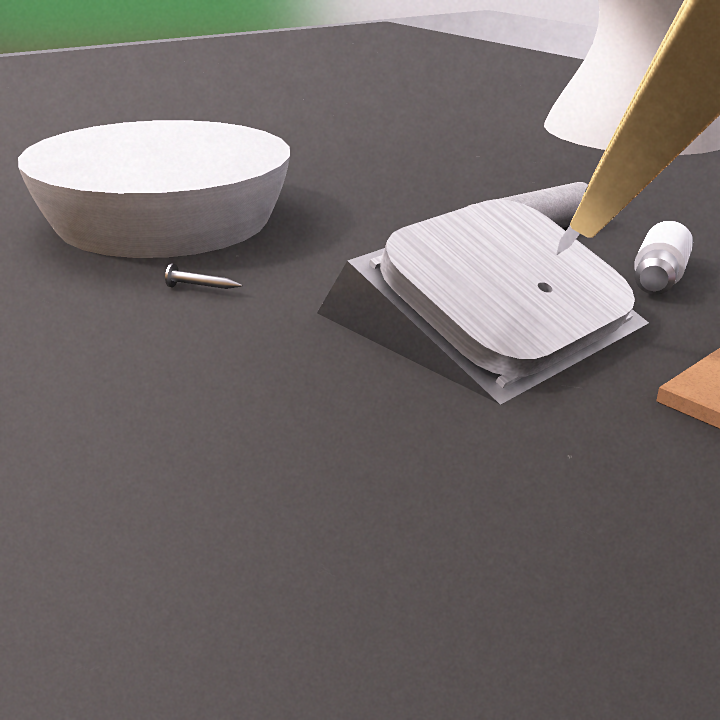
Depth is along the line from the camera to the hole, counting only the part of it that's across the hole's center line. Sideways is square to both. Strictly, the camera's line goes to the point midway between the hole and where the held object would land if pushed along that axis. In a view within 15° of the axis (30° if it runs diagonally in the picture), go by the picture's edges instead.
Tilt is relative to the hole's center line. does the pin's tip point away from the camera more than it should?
yes
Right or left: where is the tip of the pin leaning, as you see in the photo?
left
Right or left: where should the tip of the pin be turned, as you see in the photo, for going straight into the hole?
right
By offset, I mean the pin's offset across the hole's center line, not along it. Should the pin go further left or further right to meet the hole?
right
